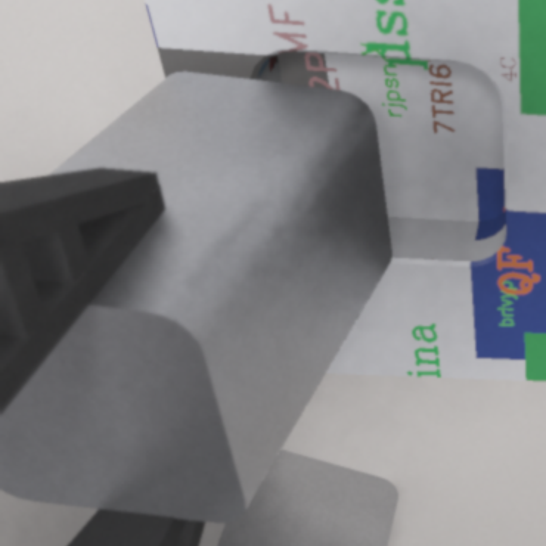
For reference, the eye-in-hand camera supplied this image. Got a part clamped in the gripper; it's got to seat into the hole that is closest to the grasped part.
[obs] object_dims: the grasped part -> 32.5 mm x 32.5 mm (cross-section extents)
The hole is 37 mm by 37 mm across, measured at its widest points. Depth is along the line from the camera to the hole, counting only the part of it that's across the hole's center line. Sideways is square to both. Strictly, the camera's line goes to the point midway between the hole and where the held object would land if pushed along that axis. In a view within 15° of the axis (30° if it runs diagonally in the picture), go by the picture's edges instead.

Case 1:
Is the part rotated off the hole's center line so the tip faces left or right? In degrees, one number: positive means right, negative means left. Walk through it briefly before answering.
Tip at [282, 178]
50 mm back along its center line: [114, 379]
If it were straight, that would be at [176, 396]
The difference has a component of 64.9 px left
At about 9.31 px/mm, that's 64.9 / 9.31 = 7.0 mm
Its rear end leans asin(7.0 / 50) = 8° that way, so its tip points right
Answer: 8
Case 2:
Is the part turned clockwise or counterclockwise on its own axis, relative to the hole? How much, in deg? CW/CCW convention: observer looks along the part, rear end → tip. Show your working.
Across its tip, its midline runs from [180, 166] to [384, 190]
Matched to the hole, that would run from [179, 165] to [384, 192]
So it's rolled about 1° counterclockwise
Answer: counterclockwise, 1 degree
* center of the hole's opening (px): [387, 166]
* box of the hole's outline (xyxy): [246, 49, 507, 265]
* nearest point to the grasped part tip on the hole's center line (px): [383, 180]
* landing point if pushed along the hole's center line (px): [288, 165]
